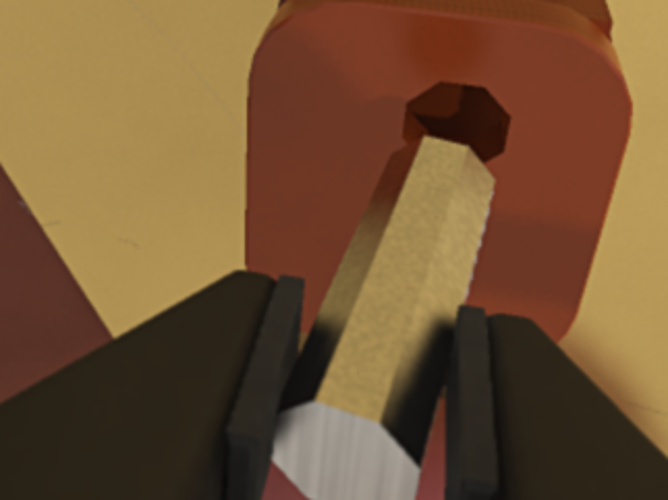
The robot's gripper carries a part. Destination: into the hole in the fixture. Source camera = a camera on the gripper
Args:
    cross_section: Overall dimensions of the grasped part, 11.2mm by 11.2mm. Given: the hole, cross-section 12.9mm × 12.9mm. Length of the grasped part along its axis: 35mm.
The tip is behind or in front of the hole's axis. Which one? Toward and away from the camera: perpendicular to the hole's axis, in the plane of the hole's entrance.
In front

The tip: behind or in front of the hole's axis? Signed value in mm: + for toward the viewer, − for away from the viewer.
3

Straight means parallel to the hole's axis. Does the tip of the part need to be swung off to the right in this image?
No.

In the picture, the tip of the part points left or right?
right
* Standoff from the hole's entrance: 15 mm
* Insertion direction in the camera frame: [0.17, -0.47, 0.87]
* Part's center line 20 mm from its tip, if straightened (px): (432, 326)

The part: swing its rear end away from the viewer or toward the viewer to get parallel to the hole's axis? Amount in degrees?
1° away

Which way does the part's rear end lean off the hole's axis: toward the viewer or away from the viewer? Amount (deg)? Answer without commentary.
1° toward
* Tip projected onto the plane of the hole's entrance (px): (443, 106)
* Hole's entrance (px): (455, 127)
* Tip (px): (439, 183)
